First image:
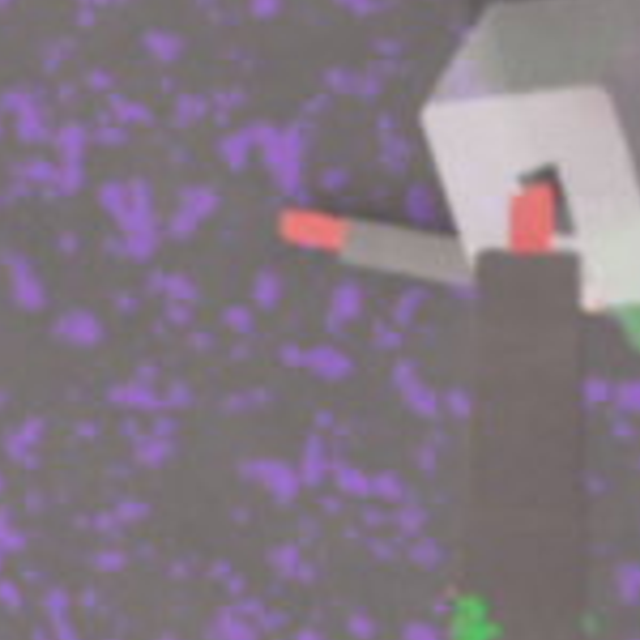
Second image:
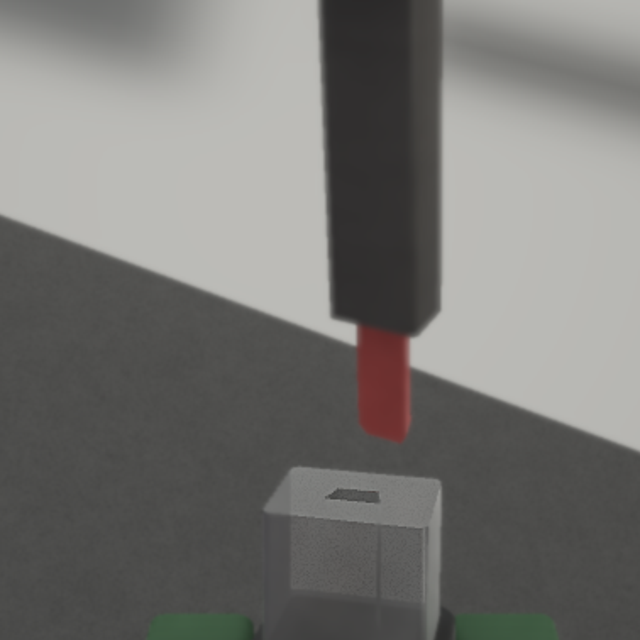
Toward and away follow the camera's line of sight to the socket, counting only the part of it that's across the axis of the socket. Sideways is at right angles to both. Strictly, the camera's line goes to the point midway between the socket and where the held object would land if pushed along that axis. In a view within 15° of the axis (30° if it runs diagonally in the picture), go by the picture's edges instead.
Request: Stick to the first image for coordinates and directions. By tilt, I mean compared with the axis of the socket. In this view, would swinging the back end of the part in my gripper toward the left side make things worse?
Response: No
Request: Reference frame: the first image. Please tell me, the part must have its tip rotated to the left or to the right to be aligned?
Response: To the right.
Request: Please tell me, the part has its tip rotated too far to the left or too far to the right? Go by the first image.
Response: Too far to the left.
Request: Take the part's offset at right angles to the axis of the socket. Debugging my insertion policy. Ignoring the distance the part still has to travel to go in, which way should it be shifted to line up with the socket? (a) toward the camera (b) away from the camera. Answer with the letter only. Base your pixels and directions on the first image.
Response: b
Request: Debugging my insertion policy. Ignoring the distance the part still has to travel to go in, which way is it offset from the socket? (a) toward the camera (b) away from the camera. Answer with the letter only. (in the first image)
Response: a
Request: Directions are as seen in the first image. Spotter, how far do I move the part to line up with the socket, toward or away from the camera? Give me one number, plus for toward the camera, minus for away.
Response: -3.5 mm
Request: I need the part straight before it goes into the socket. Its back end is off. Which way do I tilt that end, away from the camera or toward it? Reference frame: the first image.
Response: Away from the camera.
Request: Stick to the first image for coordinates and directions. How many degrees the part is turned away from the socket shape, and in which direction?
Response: 17° clockwise
